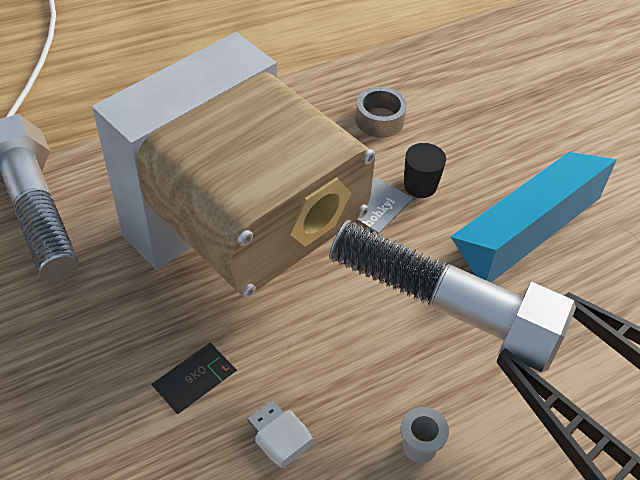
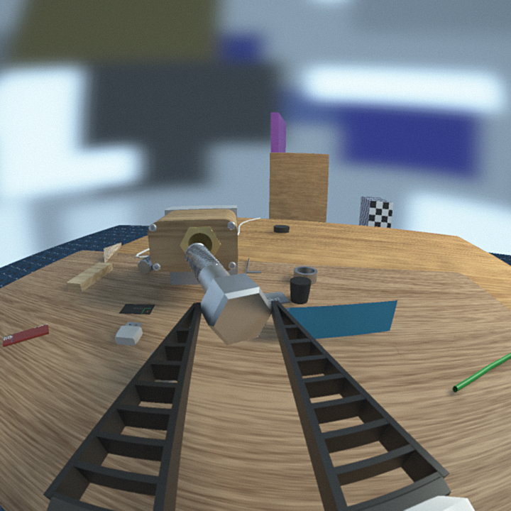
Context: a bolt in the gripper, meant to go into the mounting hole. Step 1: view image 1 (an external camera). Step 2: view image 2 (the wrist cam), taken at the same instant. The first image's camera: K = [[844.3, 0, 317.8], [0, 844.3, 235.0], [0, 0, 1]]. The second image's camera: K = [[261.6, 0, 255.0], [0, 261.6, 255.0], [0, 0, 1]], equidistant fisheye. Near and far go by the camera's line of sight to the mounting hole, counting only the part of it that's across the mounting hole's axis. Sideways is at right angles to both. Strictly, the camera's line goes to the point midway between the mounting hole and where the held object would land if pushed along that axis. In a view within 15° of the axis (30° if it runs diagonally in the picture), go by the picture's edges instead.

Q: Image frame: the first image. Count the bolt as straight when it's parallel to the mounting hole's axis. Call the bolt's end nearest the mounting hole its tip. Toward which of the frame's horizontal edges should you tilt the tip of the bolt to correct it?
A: Toward the top edge

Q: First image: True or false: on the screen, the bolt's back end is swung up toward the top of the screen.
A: True

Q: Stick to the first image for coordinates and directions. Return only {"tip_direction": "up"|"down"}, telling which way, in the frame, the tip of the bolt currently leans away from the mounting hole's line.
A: {"tip_direction": "down"}

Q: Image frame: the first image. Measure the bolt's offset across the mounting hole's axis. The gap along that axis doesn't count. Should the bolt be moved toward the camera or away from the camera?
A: toward the camera

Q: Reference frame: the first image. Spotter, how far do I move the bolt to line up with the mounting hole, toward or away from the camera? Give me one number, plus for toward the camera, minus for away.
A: +2.5 mm

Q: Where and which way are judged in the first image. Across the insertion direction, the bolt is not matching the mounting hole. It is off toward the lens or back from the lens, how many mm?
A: Back from the lens, 2.5 mm.

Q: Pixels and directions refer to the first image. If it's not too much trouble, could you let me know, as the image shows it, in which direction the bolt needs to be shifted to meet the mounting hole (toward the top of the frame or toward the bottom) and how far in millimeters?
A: Toward the top of the frame, 3.8 mm

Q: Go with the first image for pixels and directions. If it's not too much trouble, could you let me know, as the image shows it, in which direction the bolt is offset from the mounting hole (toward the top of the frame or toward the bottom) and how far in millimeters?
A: Toward the bottom of the frame, 3.8 mm

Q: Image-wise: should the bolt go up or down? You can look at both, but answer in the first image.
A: Up

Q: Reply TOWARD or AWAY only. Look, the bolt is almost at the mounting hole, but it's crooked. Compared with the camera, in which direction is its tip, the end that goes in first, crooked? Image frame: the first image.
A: TOWARD
